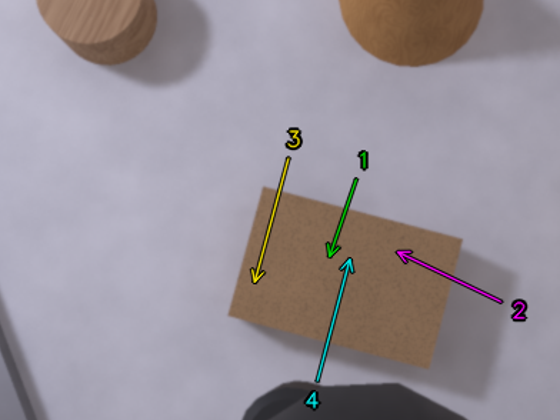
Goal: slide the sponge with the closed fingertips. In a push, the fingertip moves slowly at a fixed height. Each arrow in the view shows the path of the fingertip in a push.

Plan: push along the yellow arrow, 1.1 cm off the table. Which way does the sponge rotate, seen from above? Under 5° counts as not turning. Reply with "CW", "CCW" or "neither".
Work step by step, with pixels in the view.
The push goes from (288, 158) to (254, 281).
In the view, it goes mostly down.
The center of mass is at (345, 279).
The push's line passes left of the center of mass.
Pushing down, left of the center of mass, turns it counterclockwise.
Answer: CCW
